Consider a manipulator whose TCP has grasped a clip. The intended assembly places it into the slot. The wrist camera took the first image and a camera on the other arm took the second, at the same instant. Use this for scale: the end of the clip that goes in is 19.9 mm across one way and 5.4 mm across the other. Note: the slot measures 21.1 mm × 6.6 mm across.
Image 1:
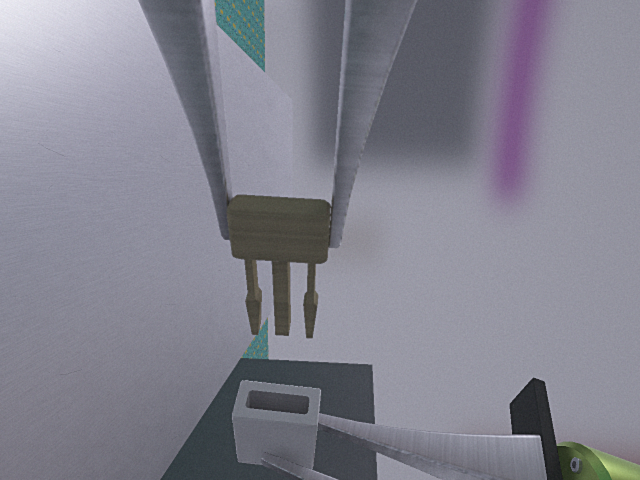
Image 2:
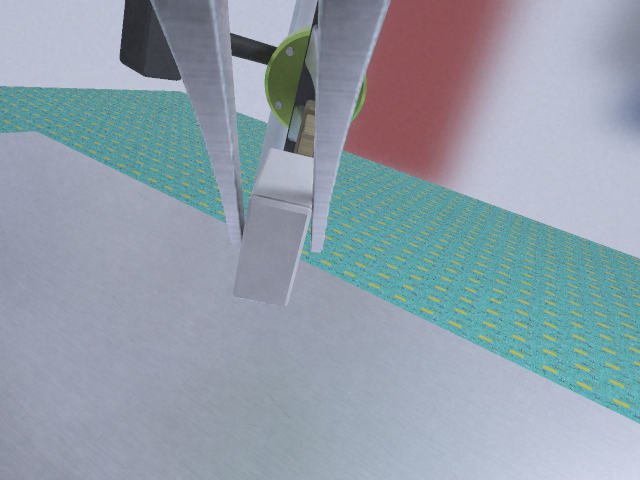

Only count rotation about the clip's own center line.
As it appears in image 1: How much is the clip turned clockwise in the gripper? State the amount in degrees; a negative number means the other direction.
-1
